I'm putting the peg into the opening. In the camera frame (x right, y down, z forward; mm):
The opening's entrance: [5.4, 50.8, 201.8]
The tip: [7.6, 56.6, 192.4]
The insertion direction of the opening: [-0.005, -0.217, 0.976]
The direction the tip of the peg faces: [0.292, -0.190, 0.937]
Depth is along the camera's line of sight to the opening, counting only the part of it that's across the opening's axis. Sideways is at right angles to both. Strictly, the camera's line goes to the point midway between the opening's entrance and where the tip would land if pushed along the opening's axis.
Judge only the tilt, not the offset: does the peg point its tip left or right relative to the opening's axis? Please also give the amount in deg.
Right, 17°
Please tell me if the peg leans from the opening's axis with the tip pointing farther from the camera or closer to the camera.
Farther
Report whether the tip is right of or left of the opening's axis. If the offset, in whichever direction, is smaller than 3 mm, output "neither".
neither
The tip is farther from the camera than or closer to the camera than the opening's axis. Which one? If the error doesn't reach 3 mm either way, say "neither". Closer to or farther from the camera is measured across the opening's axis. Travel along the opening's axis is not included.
Farther
